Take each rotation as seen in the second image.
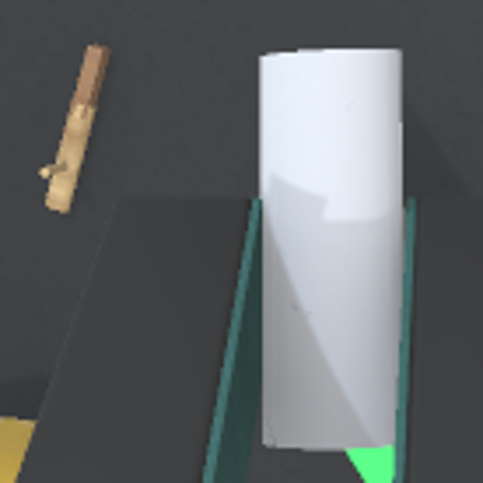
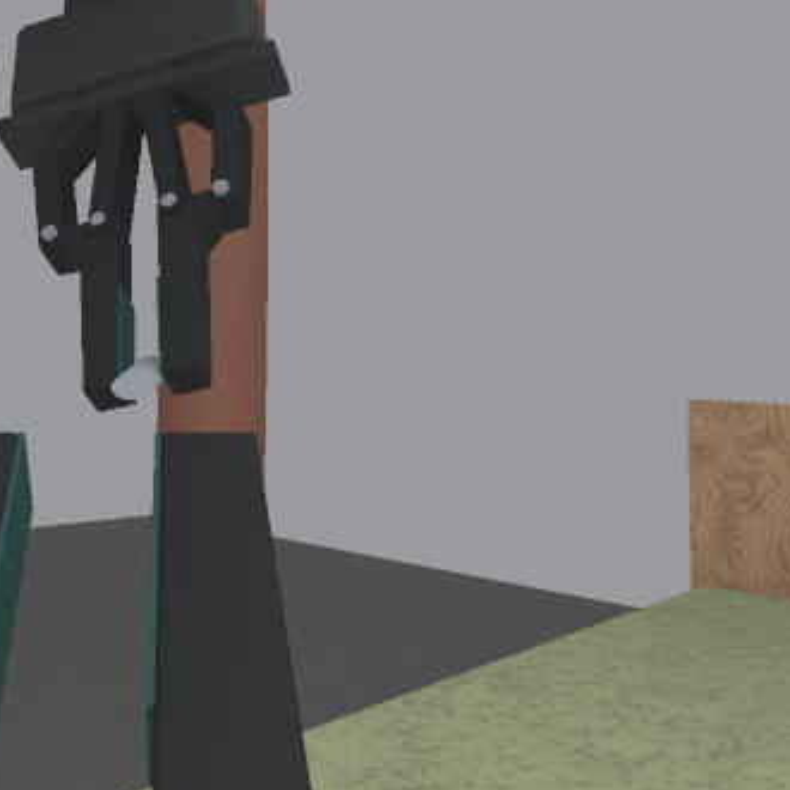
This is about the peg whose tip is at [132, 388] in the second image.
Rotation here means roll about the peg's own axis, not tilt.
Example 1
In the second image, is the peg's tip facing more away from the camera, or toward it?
Toward
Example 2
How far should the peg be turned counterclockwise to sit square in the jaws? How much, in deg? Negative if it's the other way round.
+15
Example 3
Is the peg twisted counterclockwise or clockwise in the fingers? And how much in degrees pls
Clockwise, 15°
